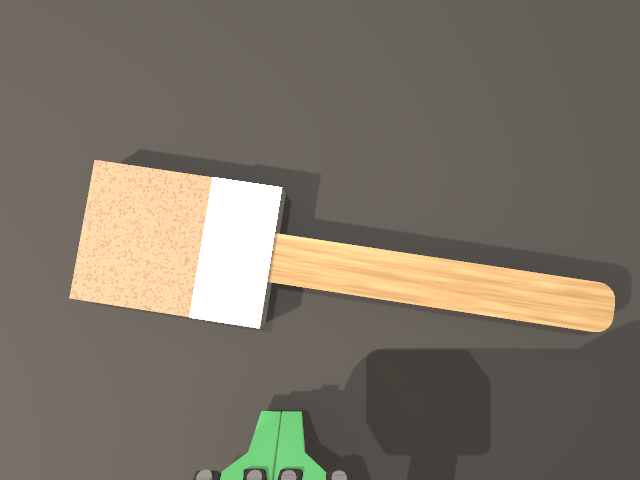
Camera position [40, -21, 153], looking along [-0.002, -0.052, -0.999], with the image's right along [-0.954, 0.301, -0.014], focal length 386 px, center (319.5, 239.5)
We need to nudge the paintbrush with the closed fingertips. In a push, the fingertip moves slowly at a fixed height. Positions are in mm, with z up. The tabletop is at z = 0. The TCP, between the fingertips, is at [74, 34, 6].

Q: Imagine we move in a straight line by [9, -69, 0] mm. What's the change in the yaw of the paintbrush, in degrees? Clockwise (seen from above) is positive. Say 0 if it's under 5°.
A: 15

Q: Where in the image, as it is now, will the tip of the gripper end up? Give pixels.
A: [207, 259]

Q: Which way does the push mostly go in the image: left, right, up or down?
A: up

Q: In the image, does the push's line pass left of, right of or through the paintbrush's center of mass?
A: Left of it
